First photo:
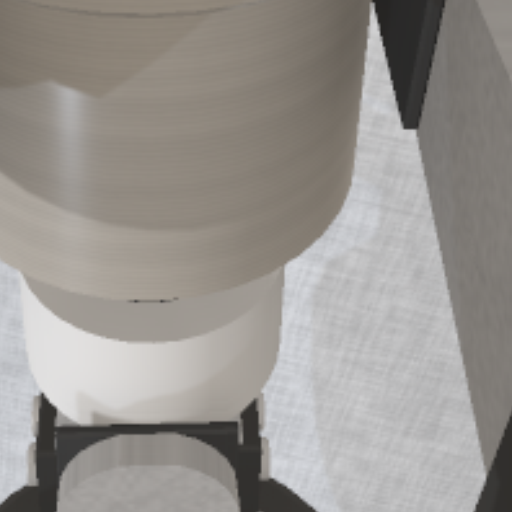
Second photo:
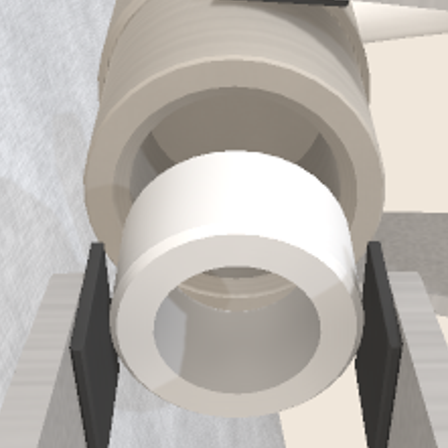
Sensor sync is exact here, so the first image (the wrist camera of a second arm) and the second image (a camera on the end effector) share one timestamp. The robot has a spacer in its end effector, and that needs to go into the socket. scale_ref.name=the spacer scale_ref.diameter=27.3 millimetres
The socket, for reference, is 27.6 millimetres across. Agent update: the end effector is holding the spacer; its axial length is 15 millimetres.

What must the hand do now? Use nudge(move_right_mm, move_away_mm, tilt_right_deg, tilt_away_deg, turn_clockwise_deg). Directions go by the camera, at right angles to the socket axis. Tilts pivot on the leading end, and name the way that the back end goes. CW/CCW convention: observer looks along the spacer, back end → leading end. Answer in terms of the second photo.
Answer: nudge(-0.1, 0.0, 0, 0, 0)
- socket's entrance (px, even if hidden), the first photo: (150, 146)
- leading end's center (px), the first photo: (151, 233)
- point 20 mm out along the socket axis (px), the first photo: (152, 292)
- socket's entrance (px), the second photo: (235, 201)
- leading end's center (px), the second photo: (237, 252)
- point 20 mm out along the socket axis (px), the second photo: (236, 296)
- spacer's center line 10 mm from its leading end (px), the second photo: (237, 304)
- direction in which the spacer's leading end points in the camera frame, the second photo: [-0.04, -0.66, 0.75]
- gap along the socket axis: 11.4 mm
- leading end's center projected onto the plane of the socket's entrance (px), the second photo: (236, 201)
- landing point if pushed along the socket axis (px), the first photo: (150, 147)
